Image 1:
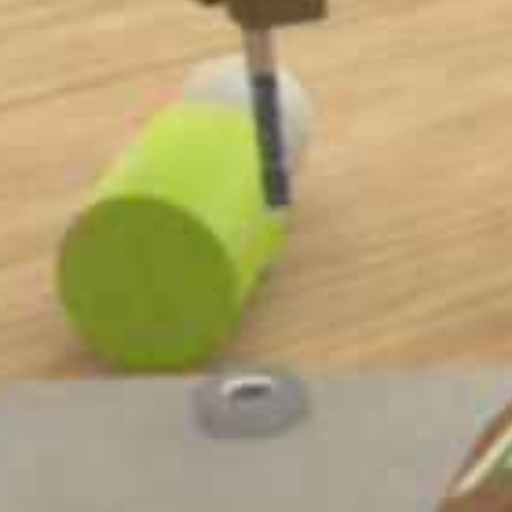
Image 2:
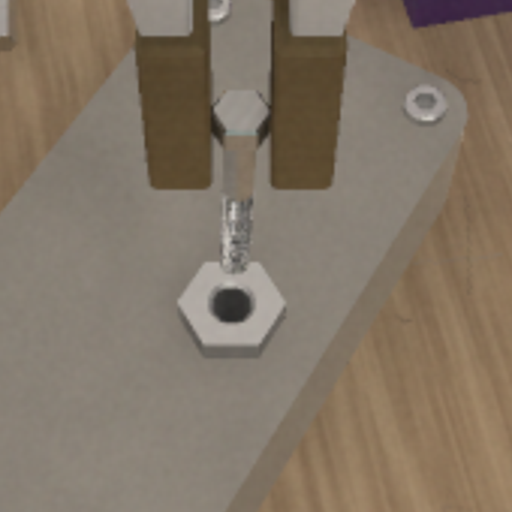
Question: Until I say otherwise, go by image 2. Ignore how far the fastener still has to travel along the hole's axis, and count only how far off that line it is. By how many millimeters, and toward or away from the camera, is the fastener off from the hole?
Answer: 5.1 mm toward the camera.
